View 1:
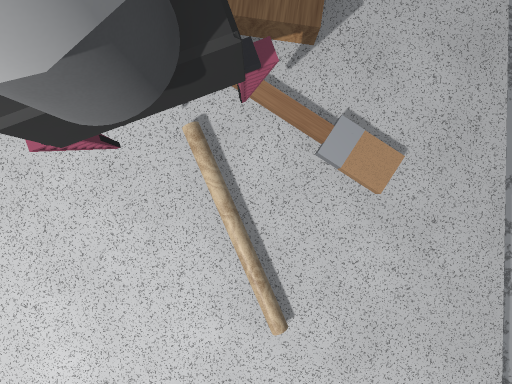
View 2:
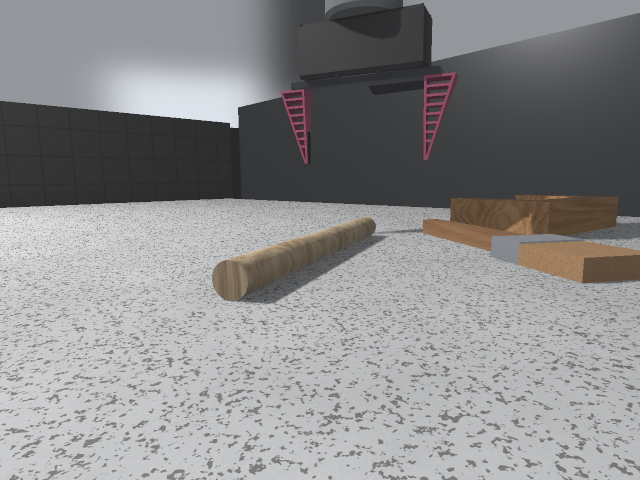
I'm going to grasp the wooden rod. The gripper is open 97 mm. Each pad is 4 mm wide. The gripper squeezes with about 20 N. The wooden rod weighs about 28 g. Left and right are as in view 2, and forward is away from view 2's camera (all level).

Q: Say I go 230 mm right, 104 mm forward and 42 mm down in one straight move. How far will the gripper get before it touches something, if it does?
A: About 204 mm
